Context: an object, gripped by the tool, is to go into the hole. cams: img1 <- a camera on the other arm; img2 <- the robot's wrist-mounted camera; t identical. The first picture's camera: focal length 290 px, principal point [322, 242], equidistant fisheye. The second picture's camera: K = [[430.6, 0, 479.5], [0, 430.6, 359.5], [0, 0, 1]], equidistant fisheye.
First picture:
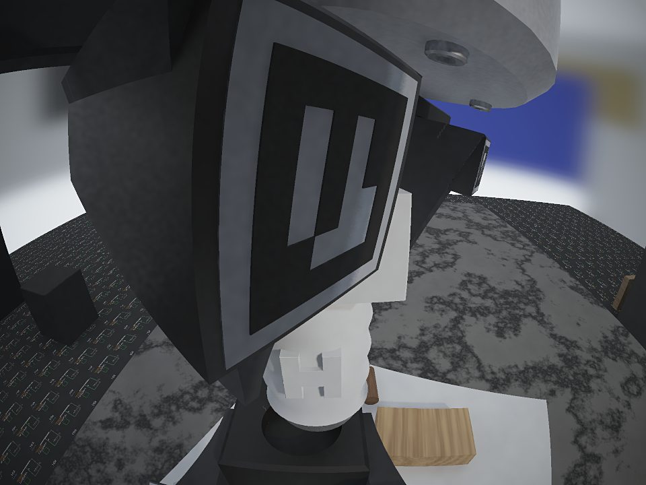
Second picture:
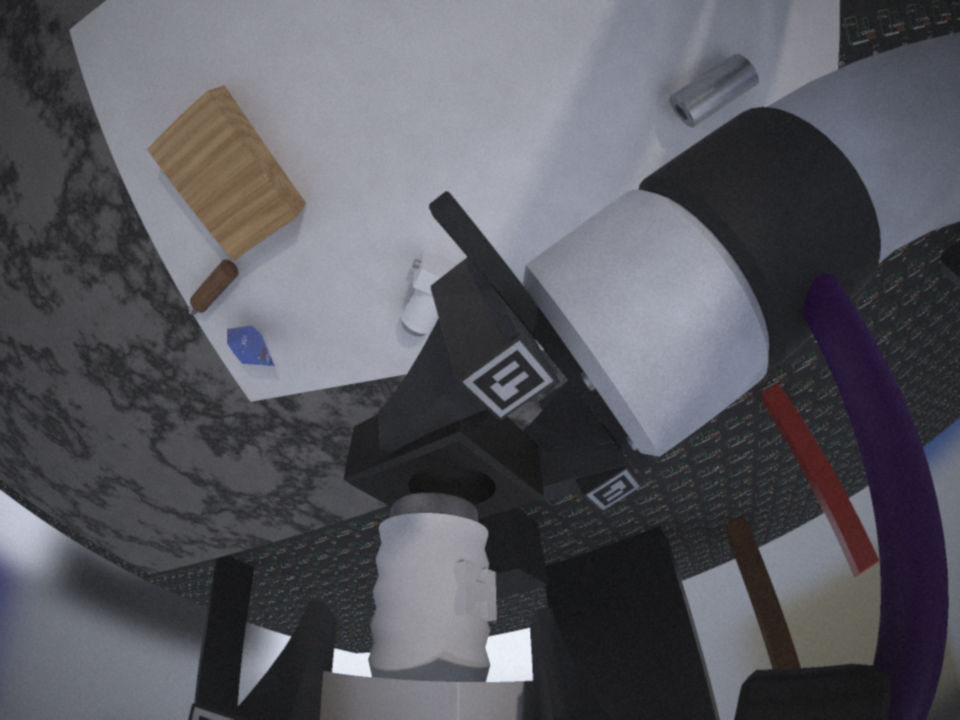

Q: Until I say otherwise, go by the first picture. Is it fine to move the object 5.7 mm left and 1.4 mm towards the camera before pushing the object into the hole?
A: Yes. It's already straight, so go ahead.

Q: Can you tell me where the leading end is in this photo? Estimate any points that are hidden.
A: [318, 402]

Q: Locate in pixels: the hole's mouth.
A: [301, 422]

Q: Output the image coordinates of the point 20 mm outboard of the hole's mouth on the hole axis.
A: [298, 384]

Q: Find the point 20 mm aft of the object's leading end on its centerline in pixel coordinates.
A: [315, 356]

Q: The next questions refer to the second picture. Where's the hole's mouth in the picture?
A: [451, 488]

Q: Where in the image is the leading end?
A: [434, 510]

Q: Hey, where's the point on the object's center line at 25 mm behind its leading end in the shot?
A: [431, 593]

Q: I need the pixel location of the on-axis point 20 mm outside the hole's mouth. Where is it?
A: [450, 548]

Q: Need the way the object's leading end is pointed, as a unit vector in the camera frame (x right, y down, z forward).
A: [-0.01, -0.73, 0.68]

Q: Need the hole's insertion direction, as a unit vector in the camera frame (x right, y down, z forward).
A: [-0.01, -0.70, 0.71]

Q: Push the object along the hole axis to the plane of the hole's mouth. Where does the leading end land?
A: [435, 482]

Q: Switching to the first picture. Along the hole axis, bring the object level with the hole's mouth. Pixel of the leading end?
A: [318, 419]

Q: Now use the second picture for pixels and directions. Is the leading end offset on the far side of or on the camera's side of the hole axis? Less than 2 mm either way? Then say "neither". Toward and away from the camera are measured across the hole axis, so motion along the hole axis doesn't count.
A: Camera's side

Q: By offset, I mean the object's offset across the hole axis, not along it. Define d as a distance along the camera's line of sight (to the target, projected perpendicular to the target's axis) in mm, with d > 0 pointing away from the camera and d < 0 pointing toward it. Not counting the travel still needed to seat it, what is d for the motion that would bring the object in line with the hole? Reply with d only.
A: 3.2
